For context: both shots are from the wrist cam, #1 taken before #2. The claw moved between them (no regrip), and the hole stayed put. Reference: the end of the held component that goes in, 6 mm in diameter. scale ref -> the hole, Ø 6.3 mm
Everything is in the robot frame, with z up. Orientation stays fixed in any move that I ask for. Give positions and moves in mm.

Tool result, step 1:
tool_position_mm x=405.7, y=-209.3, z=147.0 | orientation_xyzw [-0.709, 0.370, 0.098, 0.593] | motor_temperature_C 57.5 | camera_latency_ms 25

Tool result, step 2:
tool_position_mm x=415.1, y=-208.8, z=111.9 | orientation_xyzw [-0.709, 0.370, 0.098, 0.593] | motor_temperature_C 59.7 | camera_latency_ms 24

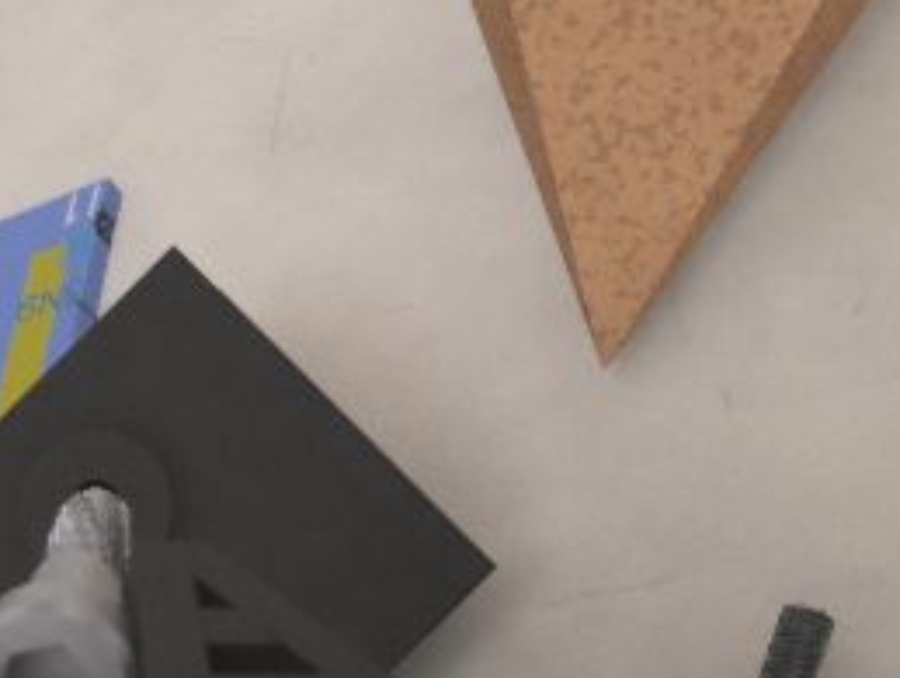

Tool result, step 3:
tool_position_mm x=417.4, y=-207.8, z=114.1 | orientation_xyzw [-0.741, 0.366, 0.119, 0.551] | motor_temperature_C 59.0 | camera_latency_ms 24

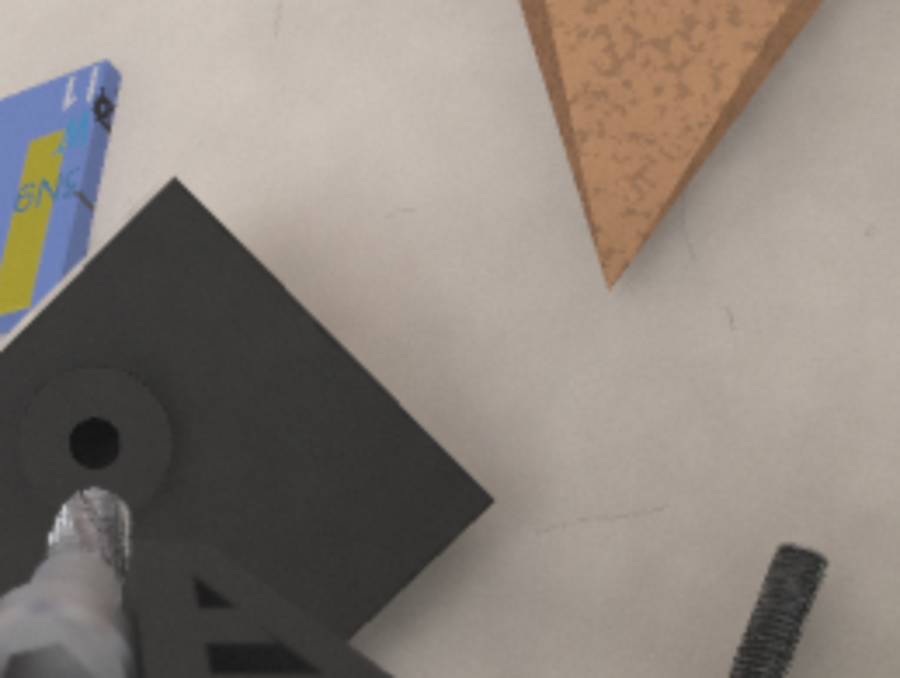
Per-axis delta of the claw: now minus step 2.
x=2.3, y=1.0, z=2.2
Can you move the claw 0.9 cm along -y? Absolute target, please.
x=417.4, y=-216.8, z=114.1
